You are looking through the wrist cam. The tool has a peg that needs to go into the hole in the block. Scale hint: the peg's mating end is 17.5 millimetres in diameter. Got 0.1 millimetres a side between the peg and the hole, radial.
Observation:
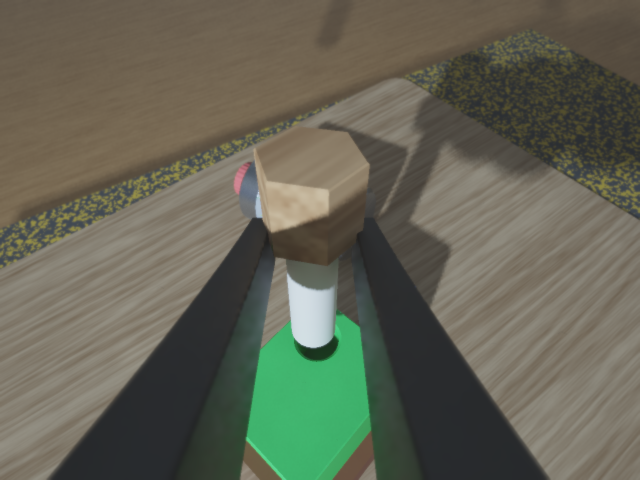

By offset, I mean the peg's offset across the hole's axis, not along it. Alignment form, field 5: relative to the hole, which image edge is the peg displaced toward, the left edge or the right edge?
Left edge

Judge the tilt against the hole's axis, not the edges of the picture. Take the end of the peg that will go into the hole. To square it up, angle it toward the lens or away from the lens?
Away from the lens

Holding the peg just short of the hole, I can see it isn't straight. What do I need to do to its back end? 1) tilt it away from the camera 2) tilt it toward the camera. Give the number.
2
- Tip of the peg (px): [313, 328]
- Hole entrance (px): [317, 338]
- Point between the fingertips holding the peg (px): [313, 239]
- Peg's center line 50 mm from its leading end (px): [311, 241]
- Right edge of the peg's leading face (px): [334, 325]
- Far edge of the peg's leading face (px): [310, 310]
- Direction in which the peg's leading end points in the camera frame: [0.00, 0.70, 0.71]
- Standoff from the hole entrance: 9 mm
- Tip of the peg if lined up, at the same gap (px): [316, 329]
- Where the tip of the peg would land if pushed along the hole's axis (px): [315, 337]
